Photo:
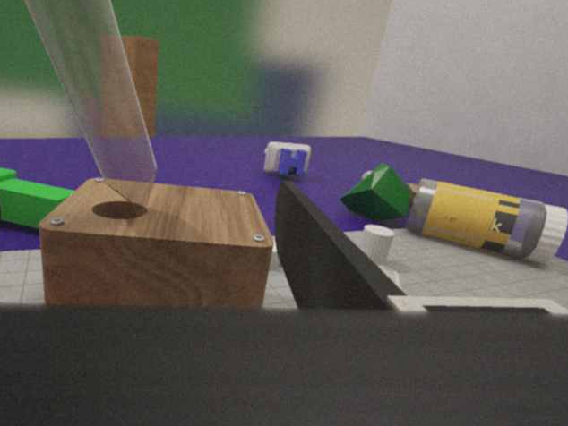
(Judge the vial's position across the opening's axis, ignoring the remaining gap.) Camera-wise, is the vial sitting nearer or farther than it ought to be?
farther
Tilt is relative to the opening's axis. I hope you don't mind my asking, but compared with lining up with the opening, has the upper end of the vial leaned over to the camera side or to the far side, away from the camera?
Camera side
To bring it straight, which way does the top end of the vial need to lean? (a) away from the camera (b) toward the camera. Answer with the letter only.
a
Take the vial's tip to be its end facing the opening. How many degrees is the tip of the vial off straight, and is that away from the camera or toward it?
26°, away from the camera
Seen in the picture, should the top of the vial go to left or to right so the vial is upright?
right
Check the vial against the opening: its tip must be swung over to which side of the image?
Left
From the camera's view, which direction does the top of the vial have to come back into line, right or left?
Right
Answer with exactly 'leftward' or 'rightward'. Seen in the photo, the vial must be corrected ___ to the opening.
leftward
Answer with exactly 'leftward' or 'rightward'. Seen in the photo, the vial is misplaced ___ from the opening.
rightward
